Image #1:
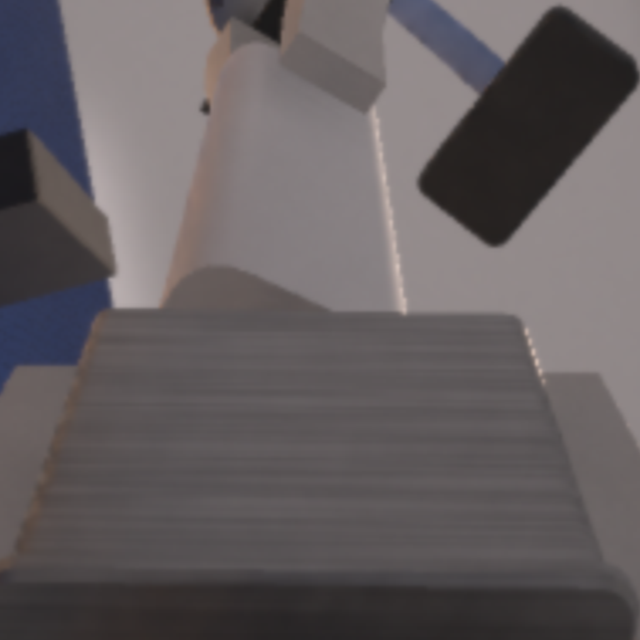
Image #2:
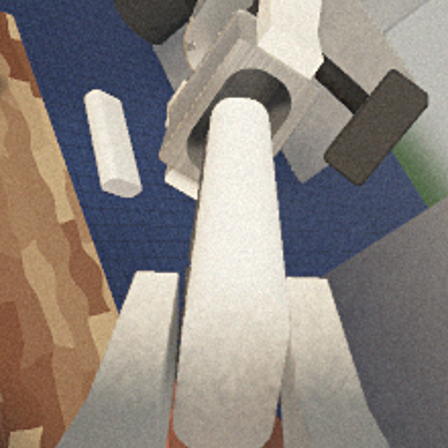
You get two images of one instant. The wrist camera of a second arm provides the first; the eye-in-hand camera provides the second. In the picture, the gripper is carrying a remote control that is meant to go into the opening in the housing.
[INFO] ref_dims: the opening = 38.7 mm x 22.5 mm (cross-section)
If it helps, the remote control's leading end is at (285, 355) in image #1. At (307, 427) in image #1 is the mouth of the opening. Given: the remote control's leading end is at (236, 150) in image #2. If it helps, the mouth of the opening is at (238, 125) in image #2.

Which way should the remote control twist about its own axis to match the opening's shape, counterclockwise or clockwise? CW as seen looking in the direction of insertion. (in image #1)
clockwise
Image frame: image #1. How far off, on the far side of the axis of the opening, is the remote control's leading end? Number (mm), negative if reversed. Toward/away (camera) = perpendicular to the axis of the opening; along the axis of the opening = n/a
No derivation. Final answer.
-1.2
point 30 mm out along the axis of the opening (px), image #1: (309, 290)
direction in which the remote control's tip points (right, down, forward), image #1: [0.01, 0.33, -0.94]
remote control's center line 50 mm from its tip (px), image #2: (233, 244)
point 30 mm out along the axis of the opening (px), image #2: (237, 167)
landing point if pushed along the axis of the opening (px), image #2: (236, 134)
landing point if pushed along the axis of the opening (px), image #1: (282, 418)
